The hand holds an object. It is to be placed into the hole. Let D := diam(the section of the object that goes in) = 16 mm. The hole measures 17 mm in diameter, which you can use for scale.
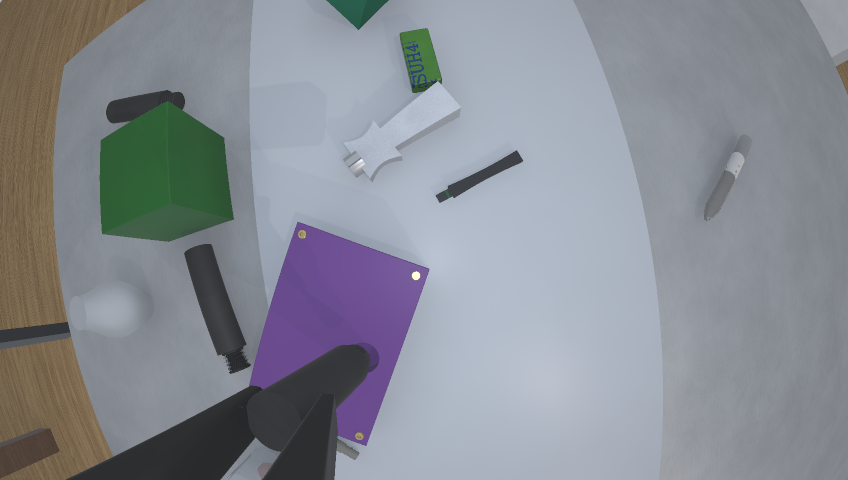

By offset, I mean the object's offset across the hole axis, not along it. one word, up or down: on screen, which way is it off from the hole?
up
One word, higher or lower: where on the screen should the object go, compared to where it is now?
lower
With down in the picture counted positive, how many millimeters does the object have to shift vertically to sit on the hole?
2.3 mm
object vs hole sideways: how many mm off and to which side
1.7 mm, left
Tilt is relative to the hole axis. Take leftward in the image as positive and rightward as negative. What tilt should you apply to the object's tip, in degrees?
6.9°
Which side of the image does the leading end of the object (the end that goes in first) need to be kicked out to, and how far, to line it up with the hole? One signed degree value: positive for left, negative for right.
6.9°
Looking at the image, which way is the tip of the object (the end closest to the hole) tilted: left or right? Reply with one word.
right
